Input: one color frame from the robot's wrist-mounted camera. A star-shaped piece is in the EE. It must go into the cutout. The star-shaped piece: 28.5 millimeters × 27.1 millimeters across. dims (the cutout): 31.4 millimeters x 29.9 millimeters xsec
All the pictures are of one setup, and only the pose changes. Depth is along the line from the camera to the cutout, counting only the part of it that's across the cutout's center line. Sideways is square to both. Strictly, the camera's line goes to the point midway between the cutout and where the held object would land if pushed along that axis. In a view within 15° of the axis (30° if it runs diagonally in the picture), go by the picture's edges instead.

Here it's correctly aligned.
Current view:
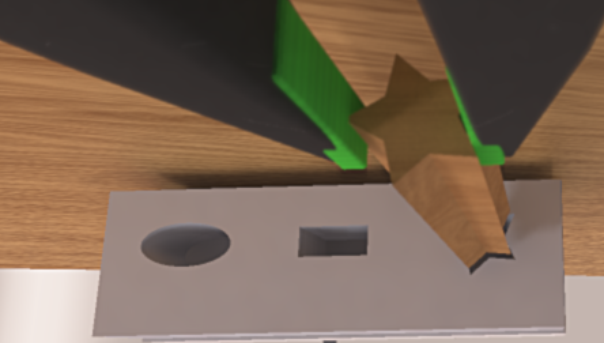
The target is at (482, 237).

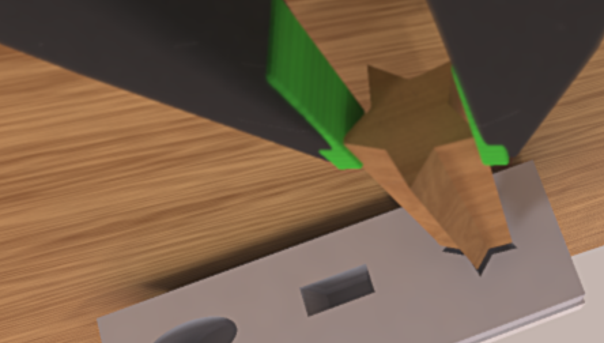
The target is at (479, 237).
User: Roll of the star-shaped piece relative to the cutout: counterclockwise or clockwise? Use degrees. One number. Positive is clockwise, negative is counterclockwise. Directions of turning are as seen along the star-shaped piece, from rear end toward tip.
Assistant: 0

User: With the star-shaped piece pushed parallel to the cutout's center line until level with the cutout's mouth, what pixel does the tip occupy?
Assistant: (479, 238)

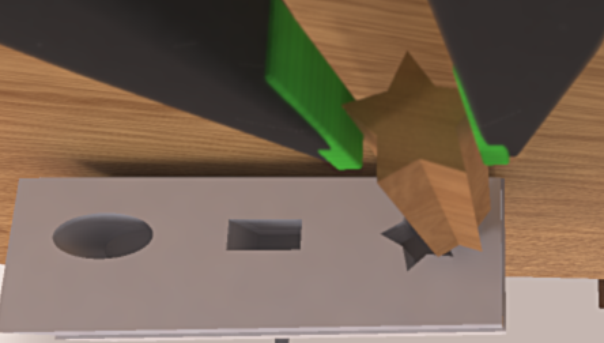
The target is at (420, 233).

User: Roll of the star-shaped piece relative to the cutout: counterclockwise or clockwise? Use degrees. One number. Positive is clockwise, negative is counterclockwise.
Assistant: 11

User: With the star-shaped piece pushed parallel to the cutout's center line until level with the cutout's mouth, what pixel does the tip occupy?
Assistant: (458, 228)

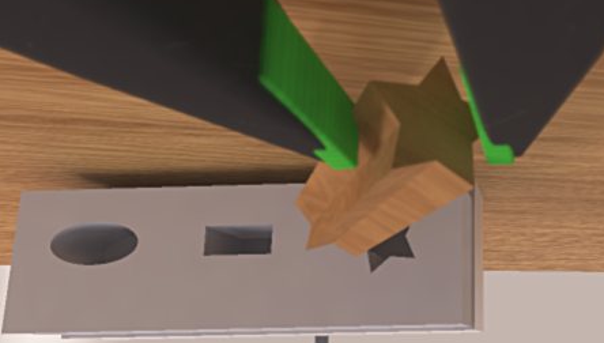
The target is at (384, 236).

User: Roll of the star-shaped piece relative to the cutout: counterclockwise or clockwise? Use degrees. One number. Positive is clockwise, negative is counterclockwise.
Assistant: 21

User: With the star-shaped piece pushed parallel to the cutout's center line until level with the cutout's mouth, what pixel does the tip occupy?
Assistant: (359, 236)

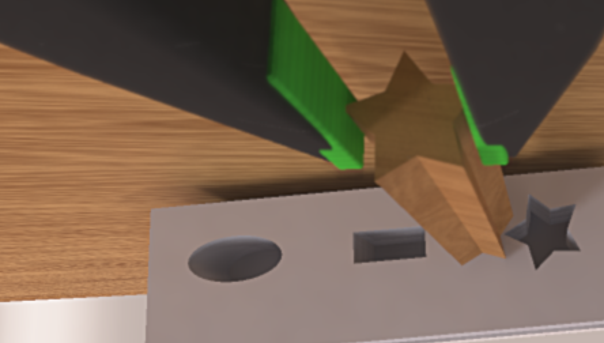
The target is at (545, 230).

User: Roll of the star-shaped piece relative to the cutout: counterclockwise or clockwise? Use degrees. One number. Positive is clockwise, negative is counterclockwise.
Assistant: 14

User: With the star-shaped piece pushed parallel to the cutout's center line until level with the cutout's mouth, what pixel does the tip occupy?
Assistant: (480, 232)

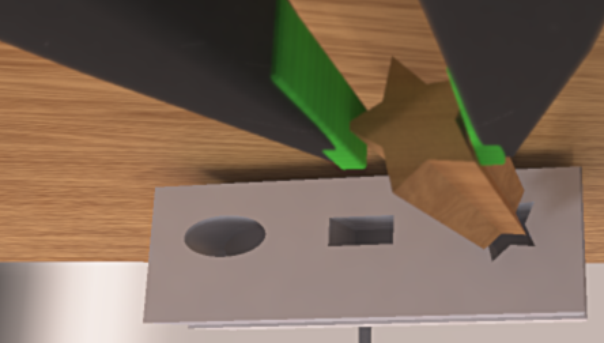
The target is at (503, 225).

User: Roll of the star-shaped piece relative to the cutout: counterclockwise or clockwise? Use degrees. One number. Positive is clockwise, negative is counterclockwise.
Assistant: 0

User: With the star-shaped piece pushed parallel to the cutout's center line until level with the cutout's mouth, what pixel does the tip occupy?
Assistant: (499, 221)

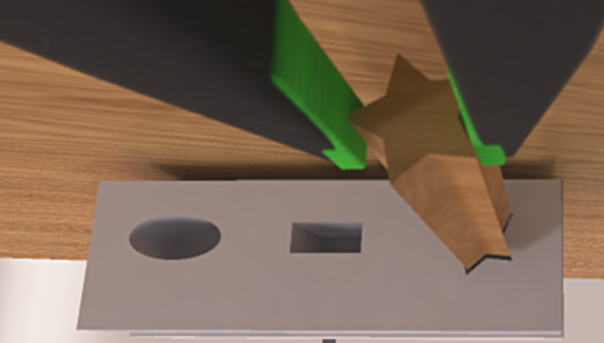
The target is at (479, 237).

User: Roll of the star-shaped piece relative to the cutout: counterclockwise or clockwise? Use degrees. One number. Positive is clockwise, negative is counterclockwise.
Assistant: 0

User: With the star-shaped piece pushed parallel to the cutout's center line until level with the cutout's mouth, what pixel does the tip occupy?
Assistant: (480, 235)

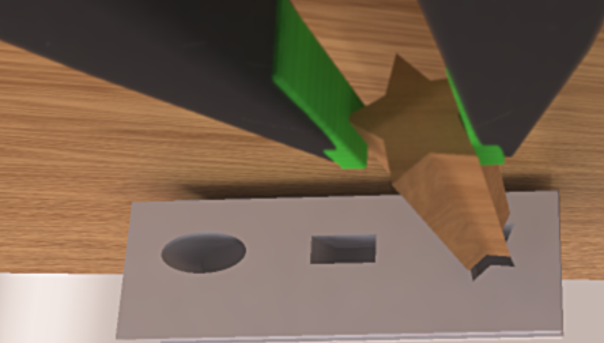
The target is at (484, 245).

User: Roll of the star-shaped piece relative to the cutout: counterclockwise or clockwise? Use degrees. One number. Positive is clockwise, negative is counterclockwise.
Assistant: 0

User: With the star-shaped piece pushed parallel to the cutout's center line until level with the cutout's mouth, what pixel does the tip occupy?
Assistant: (485, 246)
